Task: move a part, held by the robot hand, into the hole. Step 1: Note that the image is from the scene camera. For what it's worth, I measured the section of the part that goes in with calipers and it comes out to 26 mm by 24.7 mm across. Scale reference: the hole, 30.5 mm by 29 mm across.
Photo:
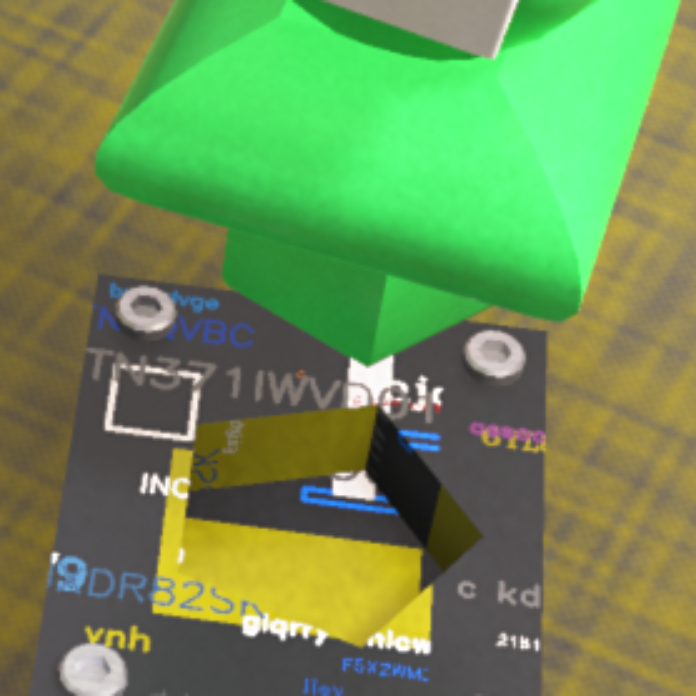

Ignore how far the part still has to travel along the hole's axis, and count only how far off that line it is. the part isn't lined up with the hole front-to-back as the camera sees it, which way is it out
back, away from the camera
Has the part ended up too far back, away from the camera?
Yes
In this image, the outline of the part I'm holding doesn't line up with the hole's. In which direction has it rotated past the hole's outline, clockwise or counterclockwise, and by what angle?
Clockwise, 13°.
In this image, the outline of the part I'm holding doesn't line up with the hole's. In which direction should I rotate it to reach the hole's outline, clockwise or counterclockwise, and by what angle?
Counterclockwise, 13°.
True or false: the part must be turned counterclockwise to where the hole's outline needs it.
True
